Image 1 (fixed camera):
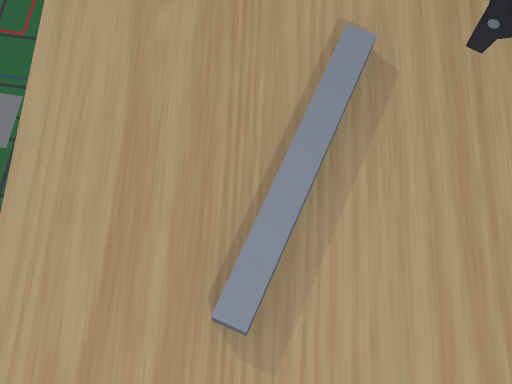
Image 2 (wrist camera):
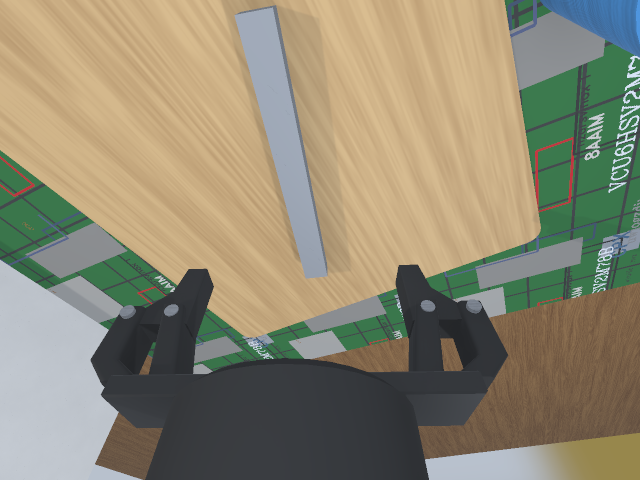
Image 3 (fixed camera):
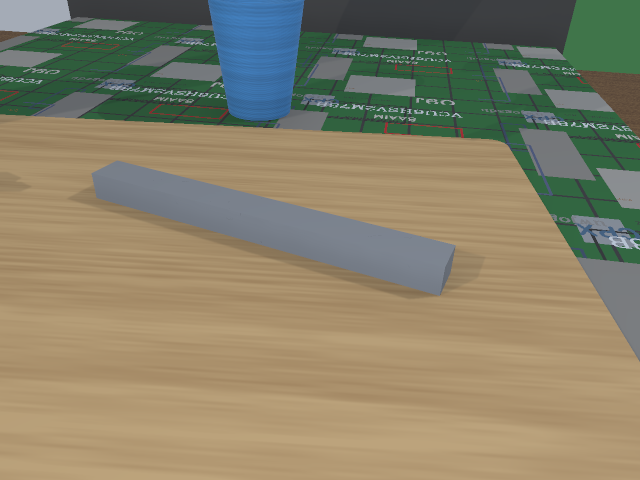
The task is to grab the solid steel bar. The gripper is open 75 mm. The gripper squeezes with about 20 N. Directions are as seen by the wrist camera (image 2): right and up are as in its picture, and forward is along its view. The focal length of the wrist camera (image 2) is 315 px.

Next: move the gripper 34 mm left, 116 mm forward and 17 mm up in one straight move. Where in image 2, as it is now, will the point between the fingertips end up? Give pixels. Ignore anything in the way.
[267, 237]

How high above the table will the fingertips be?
50 mm

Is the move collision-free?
Yes.
